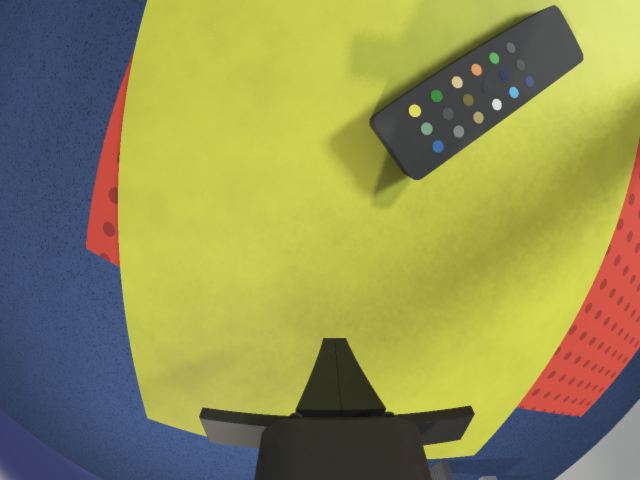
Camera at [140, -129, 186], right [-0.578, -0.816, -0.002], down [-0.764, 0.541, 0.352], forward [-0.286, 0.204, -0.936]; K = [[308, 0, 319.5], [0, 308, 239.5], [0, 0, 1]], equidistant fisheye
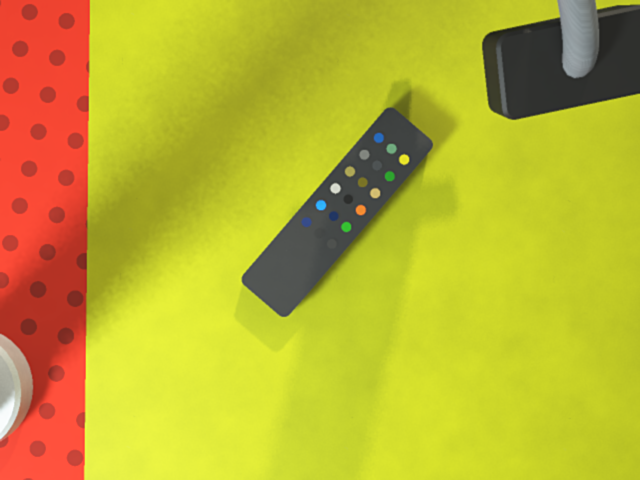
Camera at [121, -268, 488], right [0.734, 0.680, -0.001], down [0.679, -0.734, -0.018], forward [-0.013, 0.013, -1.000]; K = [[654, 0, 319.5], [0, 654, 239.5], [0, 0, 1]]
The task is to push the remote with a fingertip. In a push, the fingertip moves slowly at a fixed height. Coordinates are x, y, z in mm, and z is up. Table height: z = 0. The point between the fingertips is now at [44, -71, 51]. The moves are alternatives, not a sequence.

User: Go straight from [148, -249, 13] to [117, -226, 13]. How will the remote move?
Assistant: It slides, and turns counterclockwise by about 10° (seen from above).

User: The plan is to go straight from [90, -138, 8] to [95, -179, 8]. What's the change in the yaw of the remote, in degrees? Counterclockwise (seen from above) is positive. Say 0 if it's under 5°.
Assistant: 0

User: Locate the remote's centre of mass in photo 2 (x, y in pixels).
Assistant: [337, 212]

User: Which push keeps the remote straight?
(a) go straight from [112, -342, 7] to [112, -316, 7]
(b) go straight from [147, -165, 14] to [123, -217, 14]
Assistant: (a)

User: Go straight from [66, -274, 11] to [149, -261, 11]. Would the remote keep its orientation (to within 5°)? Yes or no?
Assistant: No

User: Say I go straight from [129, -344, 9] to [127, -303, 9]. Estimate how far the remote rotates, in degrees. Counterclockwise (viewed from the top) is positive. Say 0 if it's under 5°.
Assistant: 0

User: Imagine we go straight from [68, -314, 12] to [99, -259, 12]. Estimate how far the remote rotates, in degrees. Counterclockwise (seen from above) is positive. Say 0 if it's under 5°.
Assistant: 10

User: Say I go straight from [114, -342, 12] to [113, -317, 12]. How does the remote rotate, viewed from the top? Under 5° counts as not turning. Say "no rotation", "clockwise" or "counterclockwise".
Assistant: no rotation

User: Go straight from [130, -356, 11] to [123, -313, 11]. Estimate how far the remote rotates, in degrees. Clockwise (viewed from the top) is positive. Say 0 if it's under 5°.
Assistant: 0
